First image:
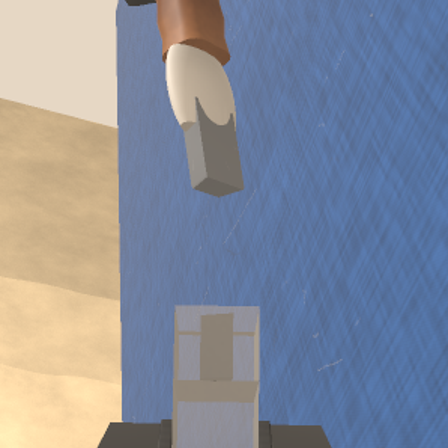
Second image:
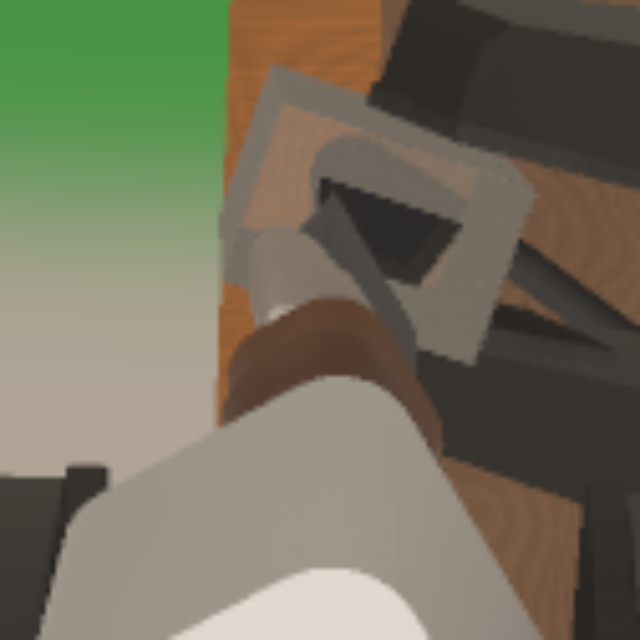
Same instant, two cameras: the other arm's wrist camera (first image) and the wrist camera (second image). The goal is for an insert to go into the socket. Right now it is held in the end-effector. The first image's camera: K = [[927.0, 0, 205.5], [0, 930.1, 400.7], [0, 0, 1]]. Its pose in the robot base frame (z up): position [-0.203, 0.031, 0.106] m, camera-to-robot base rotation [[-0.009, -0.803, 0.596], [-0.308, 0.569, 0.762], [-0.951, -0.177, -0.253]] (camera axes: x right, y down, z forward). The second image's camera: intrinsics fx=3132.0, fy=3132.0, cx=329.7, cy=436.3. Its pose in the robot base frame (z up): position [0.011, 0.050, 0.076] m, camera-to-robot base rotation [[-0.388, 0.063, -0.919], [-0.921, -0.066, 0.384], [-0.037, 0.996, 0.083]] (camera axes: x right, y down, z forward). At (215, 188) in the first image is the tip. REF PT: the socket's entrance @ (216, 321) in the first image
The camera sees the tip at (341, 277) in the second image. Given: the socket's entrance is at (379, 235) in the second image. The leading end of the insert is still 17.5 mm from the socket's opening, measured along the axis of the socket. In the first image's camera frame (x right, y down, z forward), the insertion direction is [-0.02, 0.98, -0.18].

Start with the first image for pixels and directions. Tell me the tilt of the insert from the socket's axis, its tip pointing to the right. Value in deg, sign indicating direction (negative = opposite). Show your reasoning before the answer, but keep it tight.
Tip at (215, 188)
20 mm back along its center line: (193, 40)
If it were straight, that would be at (217, 38)
The difference has a component of 24.0 px to the left
At about 7.93 px/mm, that's 24.0 / 7.93 = 3.0 mm
Its rear end leans asin(3.0 / 20) = 9° that way, so its tip points to the right
=> 9
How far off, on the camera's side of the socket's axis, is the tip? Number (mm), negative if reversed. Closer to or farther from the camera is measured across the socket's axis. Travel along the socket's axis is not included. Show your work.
Tip at (215, 188), socket at (216, 321)
Gap along the axis ≈ 17.5 mm
Pushed straight in, it lands at (213, 327)
Its miss has a component of 6.0 px further from the camera
Scale that way ≈ 2.21 px/mm
Offset = 6.0 / 2.21 = 2.7 mm
=> -2.7
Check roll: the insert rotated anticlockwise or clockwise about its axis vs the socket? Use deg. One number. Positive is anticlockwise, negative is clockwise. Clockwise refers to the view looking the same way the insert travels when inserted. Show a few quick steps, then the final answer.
Across its tip, its midline runs from (205, 193) to (226, 183)
Matched to the socket, that would run from (202, 190) to (229, 186)
So it's rolled about 41° clockwise
=> -41
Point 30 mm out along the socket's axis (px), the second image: (424, 337)
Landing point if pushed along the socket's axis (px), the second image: (324, 224)
